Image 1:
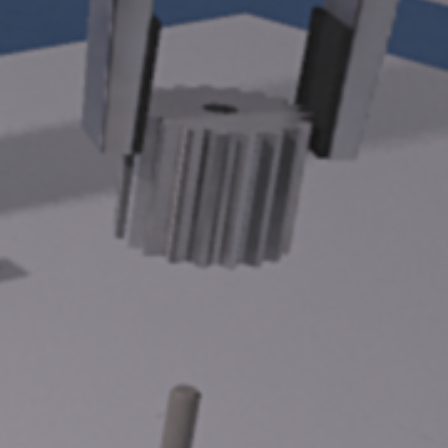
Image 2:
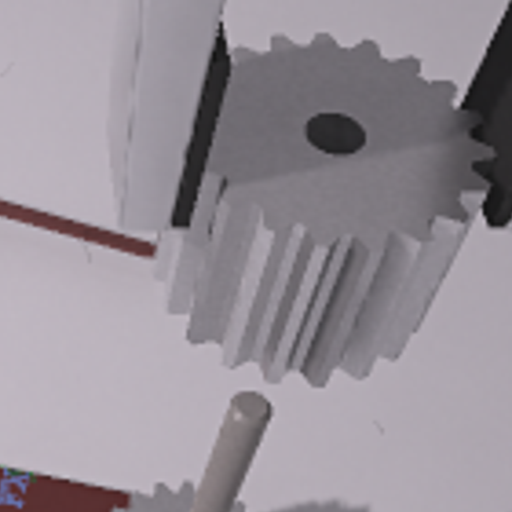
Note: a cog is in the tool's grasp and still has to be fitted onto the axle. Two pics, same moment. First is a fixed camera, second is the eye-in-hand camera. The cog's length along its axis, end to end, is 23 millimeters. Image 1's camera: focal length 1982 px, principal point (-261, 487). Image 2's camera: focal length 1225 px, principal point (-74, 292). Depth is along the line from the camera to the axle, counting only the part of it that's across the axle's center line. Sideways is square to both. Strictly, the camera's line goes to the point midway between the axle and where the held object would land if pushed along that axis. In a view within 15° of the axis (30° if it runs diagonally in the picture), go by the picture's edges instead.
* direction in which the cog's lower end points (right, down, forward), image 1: [-0.04, 0.89, 0.45]
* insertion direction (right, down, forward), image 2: [0.00, 0.60, 0.80]
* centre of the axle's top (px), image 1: (186, 389)
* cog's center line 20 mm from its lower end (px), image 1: (218, 123)
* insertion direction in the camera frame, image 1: [-0.06, 0.89, 0.46]
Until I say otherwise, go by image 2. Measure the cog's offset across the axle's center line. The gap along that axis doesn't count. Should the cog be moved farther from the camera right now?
Yes
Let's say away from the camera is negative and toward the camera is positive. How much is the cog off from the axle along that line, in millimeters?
+1.6 mm
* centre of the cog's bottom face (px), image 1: (201, 238)
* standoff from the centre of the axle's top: 28.6 mm
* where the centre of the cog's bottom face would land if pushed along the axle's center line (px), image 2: (235, 409)
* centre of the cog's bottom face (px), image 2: (286, 276)
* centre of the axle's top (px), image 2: (252, 405)
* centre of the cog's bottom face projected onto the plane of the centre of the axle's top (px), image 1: (174, 390)
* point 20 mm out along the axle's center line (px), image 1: (204, 284)
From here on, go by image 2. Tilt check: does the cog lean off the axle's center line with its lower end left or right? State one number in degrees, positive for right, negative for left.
1
